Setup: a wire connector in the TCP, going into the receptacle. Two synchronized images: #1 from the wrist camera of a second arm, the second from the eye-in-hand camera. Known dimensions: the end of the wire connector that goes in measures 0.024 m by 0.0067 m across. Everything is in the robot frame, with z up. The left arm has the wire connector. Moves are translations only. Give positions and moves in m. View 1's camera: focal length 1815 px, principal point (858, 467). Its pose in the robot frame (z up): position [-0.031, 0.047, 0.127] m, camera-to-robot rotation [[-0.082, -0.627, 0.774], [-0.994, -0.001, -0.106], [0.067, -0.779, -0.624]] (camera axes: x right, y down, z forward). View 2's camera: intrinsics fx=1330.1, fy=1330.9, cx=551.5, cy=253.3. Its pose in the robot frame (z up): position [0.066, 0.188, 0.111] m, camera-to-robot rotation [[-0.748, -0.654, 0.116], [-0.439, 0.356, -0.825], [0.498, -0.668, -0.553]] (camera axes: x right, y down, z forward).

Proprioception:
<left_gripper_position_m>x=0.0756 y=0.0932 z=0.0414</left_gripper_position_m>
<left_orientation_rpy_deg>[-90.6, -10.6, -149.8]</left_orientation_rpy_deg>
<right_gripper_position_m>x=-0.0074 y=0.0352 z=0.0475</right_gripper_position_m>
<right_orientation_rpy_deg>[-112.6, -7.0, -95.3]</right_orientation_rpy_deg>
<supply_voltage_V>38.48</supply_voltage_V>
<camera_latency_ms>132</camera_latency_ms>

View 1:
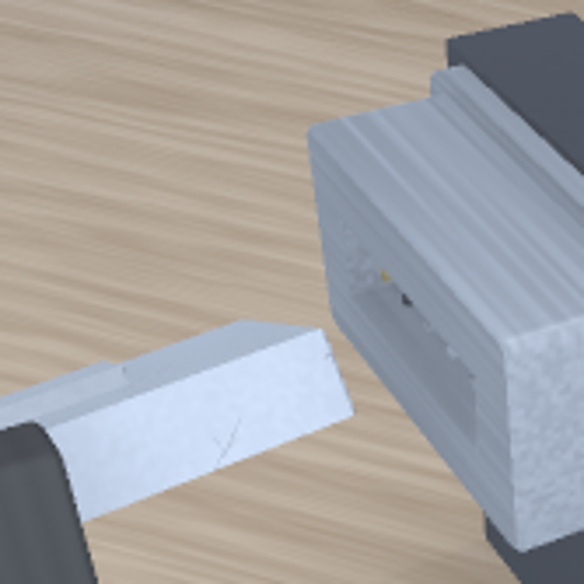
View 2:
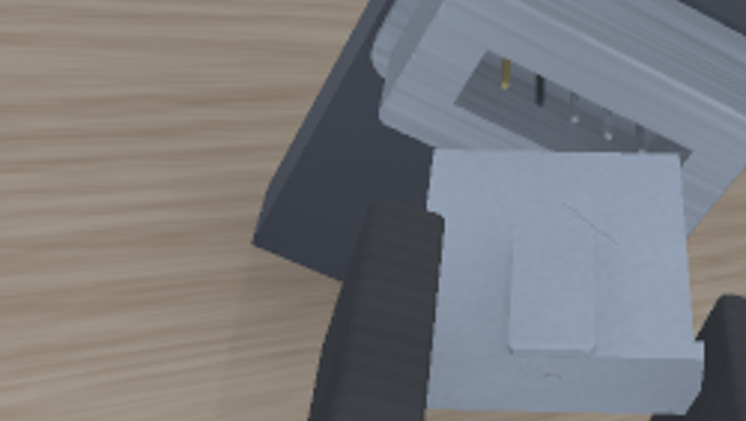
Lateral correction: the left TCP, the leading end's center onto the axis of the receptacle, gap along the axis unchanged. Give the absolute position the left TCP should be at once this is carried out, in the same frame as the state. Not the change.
x=0.0742 y=0.0924 z=0.0424

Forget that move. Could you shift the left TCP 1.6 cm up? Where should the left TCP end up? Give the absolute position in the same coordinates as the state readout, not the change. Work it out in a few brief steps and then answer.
Now at x=0.0756 y=0.0932 z=0.0414
Move by x=0.0000 y=0.0000 z=0.0160
x: 0.0756 + 0.0000 = 0.0756
y: 0.0932 + 0.0000 = 0.0932
z: 0.0414 + 0.0160 = 0.0574
=> x=0.0756 y=0.0932 z=0.0574
